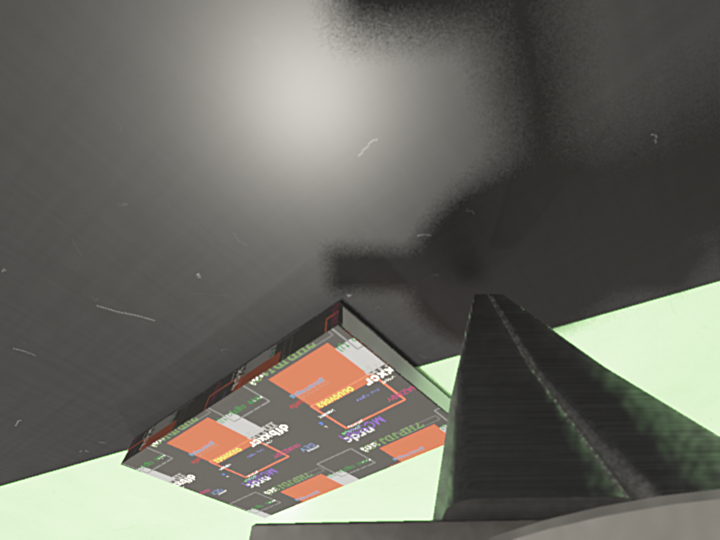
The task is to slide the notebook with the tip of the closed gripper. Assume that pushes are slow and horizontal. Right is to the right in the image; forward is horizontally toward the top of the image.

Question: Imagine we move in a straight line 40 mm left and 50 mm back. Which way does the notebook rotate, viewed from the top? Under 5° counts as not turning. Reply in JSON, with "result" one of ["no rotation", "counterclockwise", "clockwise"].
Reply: {"result": "no rotation"}

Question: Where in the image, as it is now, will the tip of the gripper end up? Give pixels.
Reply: (356, 400)

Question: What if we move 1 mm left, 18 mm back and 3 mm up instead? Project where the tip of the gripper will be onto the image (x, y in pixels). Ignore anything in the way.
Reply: (474, 348)
